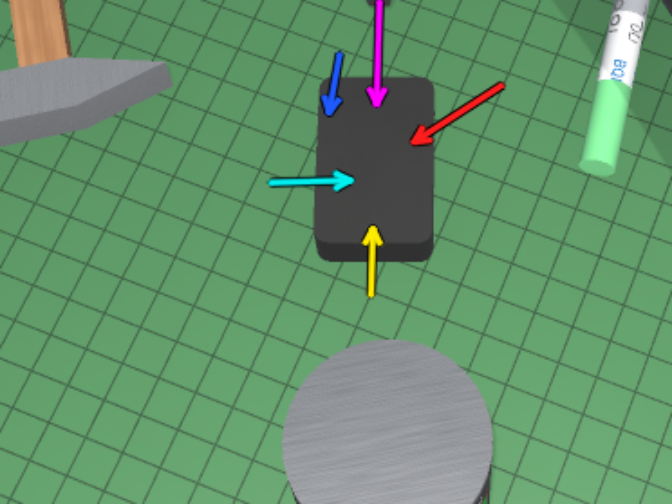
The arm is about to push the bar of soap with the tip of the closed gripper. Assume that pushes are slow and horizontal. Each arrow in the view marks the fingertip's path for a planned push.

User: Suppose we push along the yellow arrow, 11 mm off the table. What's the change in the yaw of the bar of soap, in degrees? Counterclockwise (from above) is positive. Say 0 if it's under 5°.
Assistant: 0
